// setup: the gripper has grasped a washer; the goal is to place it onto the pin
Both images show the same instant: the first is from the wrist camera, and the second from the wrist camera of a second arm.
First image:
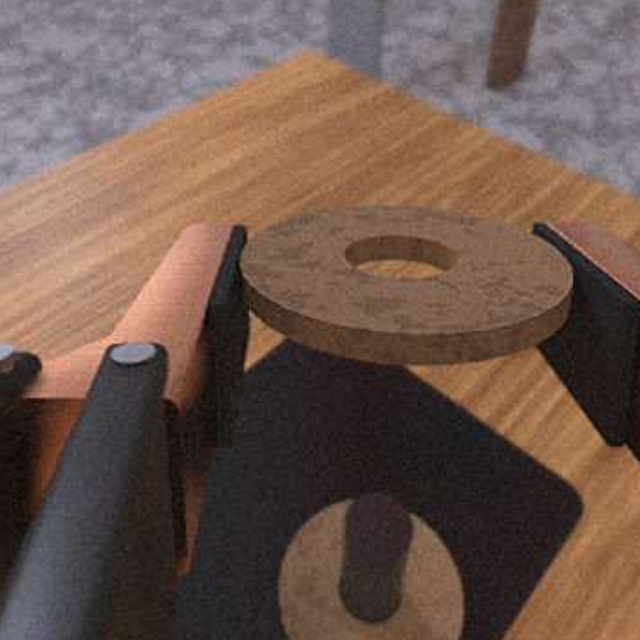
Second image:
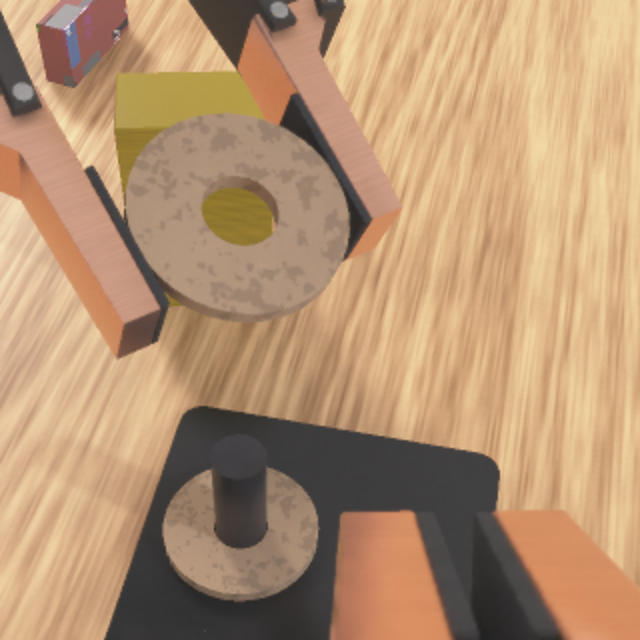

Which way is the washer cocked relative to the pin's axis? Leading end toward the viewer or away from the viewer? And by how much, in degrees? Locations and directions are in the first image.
21 degrees toward
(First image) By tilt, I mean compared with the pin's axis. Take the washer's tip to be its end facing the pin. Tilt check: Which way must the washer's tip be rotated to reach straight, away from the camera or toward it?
The tip must be rotated 21° away from the camera.
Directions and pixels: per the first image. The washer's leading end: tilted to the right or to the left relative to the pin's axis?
right
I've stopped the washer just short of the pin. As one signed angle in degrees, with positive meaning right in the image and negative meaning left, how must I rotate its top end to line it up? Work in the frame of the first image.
4°
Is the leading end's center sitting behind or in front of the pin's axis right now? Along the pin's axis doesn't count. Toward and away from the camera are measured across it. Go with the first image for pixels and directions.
in front
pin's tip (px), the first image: (378, 525)
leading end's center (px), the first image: (399, 281)
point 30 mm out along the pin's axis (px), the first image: (387, 463)
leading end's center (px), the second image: (236, 221)
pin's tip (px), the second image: (238, 456)
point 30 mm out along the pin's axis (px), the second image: (236, 393)
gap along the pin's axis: 90.1 mm
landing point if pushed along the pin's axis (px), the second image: (243, 450)
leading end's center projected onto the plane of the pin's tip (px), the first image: (369, 530)
